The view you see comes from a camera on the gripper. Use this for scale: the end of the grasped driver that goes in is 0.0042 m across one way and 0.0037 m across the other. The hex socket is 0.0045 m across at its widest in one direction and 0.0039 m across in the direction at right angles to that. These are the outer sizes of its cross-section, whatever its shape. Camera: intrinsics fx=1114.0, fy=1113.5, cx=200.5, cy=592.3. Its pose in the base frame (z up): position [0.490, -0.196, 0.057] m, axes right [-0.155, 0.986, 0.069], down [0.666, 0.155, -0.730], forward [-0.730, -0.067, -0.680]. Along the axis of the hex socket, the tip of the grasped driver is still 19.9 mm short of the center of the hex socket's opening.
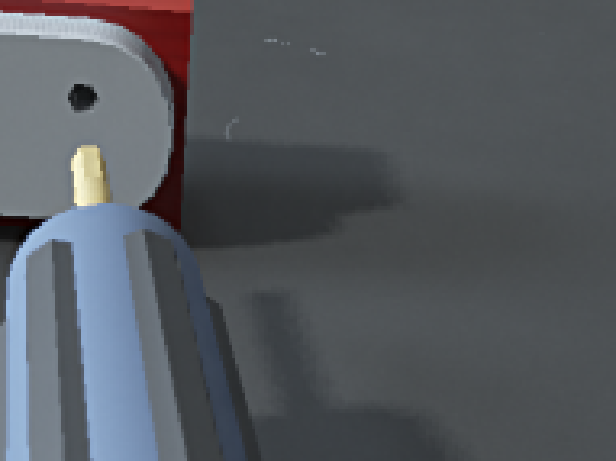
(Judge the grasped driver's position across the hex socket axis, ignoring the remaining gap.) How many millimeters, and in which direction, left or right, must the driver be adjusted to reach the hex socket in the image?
2.4 mm, left

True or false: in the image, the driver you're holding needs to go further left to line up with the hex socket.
True

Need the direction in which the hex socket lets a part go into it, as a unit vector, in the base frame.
[-0.99, -0.16, 0.00]
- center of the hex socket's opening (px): (83, 98)
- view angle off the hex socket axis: 20°

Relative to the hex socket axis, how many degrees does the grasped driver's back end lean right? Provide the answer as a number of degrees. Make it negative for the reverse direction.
+7

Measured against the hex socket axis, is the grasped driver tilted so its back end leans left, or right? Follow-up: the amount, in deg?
right, 7°
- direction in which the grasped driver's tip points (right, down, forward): [-0.12, -0.69, 0.72]
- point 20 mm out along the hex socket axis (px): (71, 154)
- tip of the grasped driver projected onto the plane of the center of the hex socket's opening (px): (99, 104)

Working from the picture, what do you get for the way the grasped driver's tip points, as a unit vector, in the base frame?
[-0.96, -0.28, 0.00]

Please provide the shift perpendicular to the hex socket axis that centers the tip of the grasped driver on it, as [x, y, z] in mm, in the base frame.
[0.4, -2.3, 0.6]
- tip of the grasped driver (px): (88, 160)

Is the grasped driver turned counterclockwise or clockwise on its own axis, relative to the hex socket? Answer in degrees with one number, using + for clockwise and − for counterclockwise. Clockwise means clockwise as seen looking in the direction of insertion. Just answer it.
0

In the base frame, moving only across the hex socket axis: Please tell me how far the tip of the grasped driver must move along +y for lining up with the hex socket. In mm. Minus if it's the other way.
-2.3

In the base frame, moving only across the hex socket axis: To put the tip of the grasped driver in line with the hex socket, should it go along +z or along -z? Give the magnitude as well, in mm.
+z, 0.6 mm
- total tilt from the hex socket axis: 7°
